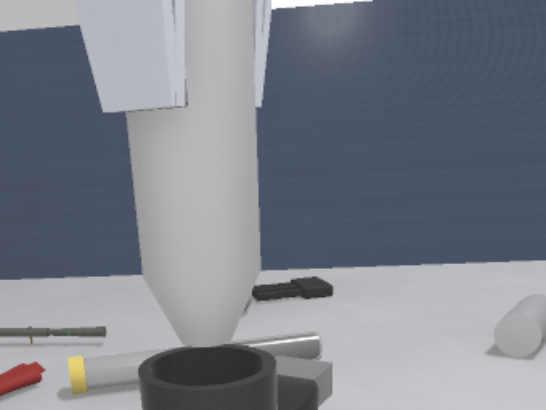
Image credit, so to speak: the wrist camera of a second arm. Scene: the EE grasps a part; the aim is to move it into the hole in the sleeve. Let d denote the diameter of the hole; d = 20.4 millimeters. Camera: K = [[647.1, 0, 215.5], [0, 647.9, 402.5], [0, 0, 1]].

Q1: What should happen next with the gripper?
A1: It's lined up and straight, so guide it straight in.
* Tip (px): (206, 339)
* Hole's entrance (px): (207, 364)
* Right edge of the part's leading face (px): (231, 337)
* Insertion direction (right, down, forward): [0.06, 0.92, 0.38]
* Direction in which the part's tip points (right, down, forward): [0.06, 0.92, 0.38]
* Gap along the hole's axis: 4.7 mm
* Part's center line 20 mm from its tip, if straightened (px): (198, 220)
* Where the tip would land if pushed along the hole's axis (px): (208, 365)
